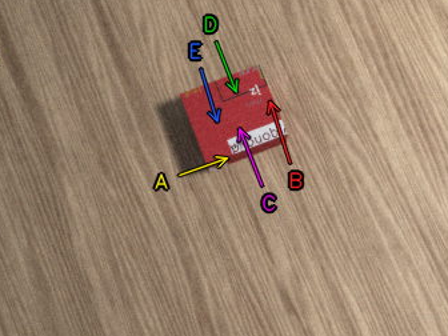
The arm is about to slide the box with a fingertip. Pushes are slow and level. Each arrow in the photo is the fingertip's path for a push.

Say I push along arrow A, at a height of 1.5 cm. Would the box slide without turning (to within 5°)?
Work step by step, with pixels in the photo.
The push goes from (179, 175) to (227, 158).
In the photo, it goes mostly right.
The center of mass is at (234, 118).
The push's line passes below the center of mass.
Pushing right, below the center of mass, turns it counterclockwise.
Answer: No.
